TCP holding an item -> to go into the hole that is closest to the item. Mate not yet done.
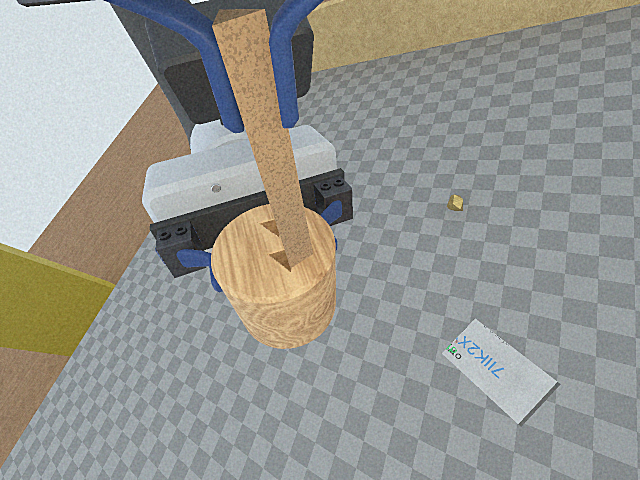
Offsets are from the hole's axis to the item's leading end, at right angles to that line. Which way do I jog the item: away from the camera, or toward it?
away
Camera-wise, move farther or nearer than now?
Farther
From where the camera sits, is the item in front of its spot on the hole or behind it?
in front
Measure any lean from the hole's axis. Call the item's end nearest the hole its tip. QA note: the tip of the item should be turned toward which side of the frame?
Left
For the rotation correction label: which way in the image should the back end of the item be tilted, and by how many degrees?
Right, 3°
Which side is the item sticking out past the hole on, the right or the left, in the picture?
right
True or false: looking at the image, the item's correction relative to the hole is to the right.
False
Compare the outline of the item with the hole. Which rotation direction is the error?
Clockwise
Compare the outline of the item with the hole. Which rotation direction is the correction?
Counterclockwise
